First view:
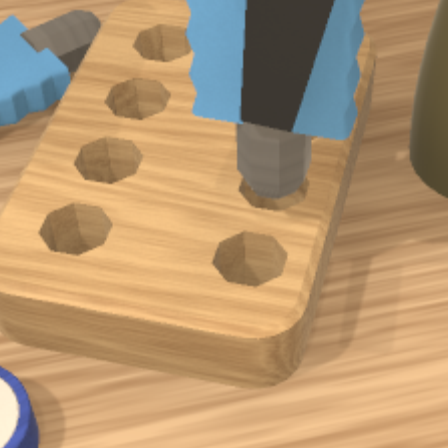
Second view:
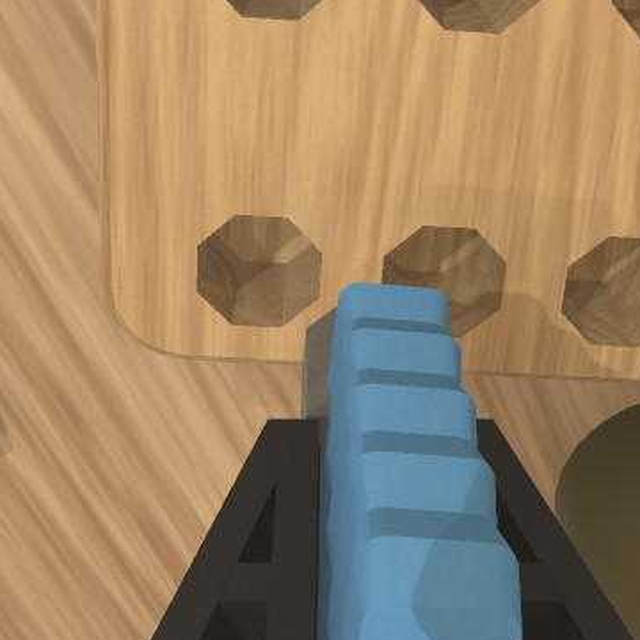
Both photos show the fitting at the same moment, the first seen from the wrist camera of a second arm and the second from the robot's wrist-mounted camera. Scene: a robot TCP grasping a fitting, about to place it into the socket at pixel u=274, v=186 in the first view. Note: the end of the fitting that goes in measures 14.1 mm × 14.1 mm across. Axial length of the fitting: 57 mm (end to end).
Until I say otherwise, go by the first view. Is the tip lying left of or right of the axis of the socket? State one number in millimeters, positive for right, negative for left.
0
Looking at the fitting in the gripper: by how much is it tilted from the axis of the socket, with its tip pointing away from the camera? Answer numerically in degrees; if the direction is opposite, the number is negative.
-1
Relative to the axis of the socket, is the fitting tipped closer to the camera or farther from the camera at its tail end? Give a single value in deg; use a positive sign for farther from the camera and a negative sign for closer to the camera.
1
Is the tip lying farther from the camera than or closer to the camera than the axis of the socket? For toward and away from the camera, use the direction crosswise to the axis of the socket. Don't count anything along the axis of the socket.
Closer
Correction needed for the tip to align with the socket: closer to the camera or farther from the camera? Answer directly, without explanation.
Farther
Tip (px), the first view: (274, 181)
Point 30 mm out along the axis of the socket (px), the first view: (276, 74)
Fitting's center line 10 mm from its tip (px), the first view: (274, 143)
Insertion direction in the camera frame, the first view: [0.03, 0.57, 0.82]
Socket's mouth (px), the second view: (442, 282)
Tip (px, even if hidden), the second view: (365, 337)
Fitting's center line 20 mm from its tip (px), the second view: (376, 442)
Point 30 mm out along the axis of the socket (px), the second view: (474, 428)
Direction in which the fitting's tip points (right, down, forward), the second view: [-0.03, -0.34, 0.94]
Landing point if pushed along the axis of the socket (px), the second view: (362, 293)
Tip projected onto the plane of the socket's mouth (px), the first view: (273, 217)
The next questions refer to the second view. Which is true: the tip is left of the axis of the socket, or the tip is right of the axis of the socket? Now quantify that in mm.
10 mm left
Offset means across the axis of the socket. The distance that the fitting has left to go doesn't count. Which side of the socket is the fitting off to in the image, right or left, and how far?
Left, 10 mm
